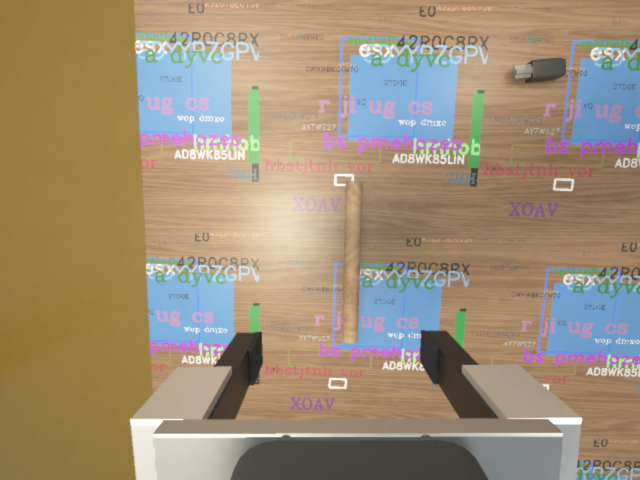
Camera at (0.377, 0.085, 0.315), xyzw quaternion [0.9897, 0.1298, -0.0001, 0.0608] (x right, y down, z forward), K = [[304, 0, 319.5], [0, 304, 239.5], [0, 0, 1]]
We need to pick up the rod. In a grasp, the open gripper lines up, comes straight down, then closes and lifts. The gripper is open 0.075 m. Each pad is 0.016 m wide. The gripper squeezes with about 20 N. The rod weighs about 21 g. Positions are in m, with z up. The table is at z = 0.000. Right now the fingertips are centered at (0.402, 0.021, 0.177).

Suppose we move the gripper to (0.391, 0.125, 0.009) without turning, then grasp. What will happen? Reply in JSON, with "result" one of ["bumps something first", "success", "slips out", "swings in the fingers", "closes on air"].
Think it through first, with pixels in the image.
Open fingertips: (310, 168) and (387, 166)
Their height above the table: 0.009 m
Way in: clear.
Between the pads: nothing. They close 0.005 m to the side of it.
Answer: {"result": "closes on air"}
